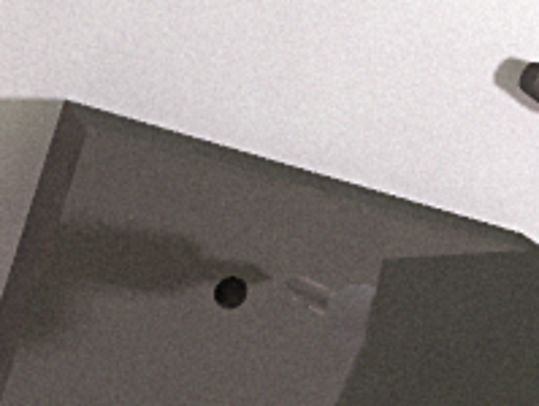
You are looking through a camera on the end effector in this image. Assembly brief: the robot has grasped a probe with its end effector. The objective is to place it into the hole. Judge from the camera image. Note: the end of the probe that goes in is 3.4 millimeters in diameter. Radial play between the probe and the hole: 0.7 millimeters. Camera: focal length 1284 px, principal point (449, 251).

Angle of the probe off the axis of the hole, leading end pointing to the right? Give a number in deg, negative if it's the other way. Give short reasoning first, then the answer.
Leading end at (287, 282)
20 mm back along its center line: (349, 313)
If it were straight, that would be at (334, 334)
The difference has a component of 15.8 px to the right
At about 7.65 px/mm, that's 15.8 / 7.65 = 2.1 mm
Its back end leans asin(2.1 / 20) = 6° that way, so its leading end points to the left
Final answer: -6

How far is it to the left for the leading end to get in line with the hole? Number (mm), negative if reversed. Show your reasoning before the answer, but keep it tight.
Leading end at (287, 282), hole at (230, 293)
Gap along the axis ≈ 2.6 mm
Pushed straight in, it lands at (281, 276)
Its miss has a component of 52.0 px to the right
Scale that way ≈ 7.04 px/mm
Offset = 52.0 / 7.04 = 7.4 mm
Final answer: 7.4

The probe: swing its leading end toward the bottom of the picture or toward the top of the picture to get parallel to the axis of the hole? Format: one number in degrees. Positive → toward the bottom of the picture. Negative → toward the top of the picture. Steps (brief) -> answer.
Leading end at (287, 282)
20 mm back along its center line: (349, 313)
If it were straight, that would be at (334, 334)
The difference has a component of 17.7 px toward the top of the picture
At about 7.35 px/mm, that's 17.7 / 7.35 = 2.4 mm
Its back end leans asin(2.4 / 20) = 7° that way, so its leading end points toward the bottom of the picture
Final answer: -7

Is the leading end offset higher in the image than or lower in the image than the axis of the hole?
higher

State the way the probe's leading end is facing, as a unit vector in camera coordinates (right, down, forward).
[-0.50, -0.18, 0.85]
